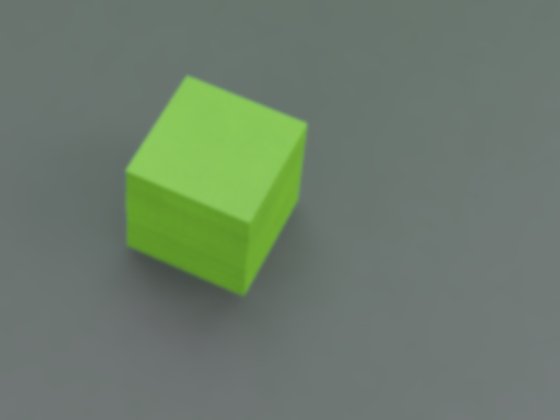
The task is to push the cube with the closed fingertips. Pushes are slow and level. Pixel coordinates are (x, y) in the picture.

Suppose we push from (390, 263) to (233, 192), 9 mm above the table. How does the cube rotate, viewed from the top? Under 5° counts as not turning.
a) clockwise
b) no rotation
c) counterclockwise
c
